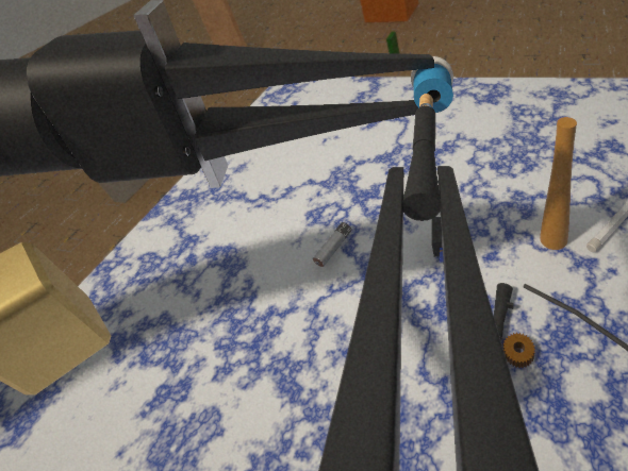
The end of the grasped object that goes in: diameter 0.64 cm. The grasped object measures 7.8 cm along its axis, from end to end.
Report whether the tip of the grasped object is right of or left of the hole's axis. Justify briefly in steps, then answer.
Leading end at (426, 97), hole at (433, 96)
Gap along the axis ≈ 2.4 mm
Pushed straight in, it lands at (426, 95)
Its miss has a component of 7.3 px left
Scale that way ≈ 1.96 px/mm
Offset = 7.3 / 1.96 = 3.7 mm
So: left
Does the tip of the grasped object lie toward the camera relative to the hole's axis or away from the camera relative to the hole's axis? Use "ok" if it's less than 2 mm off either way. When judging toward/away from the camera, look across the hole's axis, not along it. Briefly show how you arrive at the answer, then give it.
Leading end at (426, 97), hole at (433, 96)
Gap along the axis ≈ 2.4 mm
Pushed straight in, it lands at (426, 95)
Its miss has a component of 1.2 px toward the camera
Scale that way ≈ 1.72 px/mm
Offset = 1.2 / 1.72 = 0.7 mm
So: ok
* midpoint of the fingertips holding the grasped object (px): (420, 170)
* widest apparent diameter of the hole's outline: 13 px
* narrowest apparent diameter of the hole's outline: 11 px
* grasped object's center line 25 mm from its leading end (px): (425, 125)
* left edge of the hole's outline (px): (426, 96)
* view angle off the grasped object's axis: 30 deg
